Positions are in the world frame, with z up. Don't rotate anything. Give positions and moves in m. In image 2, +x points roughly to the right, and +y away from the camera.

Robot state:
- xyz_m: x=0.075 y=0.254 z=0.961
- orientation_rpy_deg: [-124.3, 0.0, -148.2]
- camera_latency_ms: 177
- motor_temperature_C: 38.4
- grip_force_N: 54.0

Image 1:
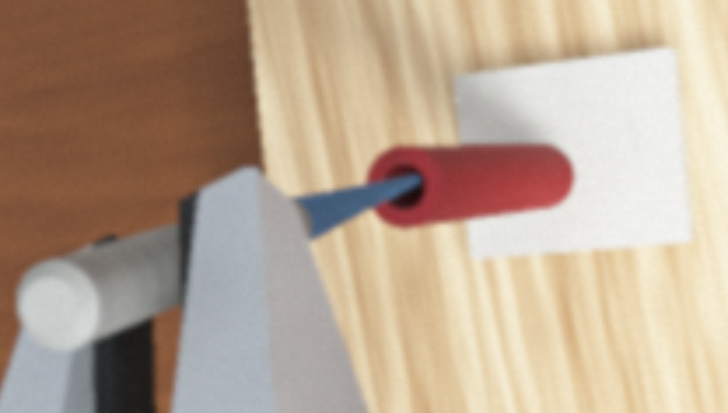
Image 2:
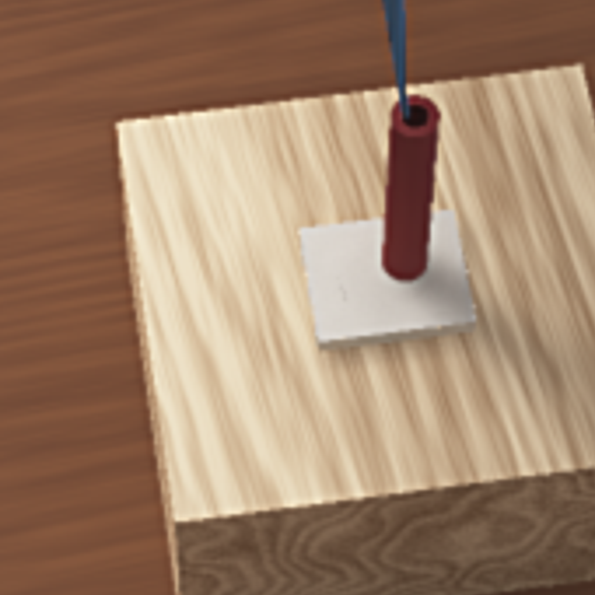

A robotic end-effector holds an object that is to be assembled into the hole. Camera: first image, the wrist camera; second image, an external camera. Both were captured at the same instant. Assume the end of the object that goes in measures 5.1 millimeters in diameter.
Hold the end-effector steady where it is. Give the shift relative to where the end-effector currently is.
x=0.000 y=0.000 z=0.000
